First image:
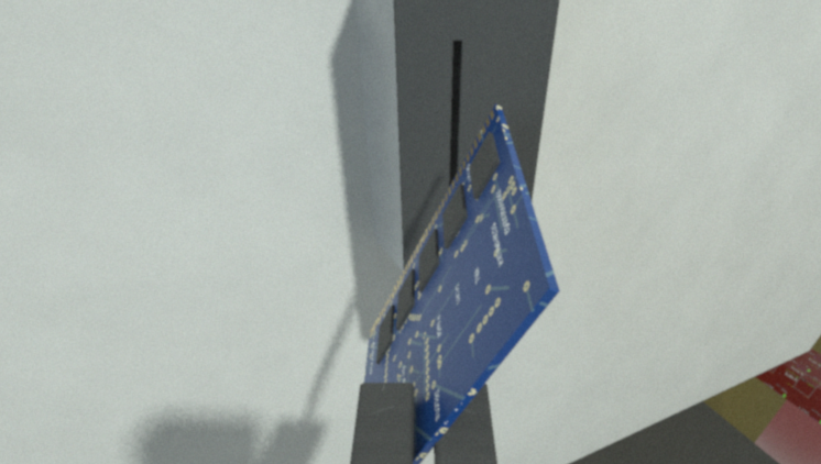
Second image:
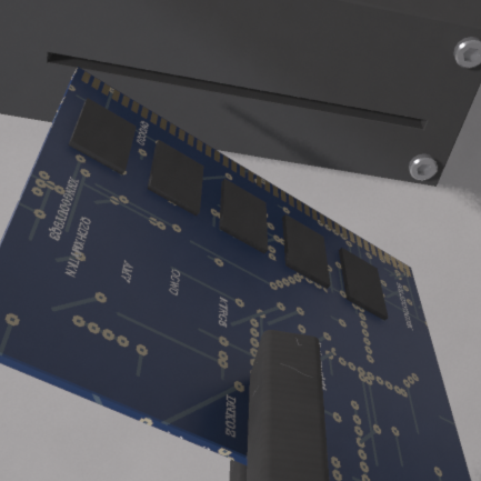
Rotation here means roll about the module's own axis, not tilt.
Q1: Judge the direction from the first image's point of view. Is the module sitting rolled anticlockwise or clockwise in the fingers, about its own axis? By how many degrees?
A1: Clockwise, 24°
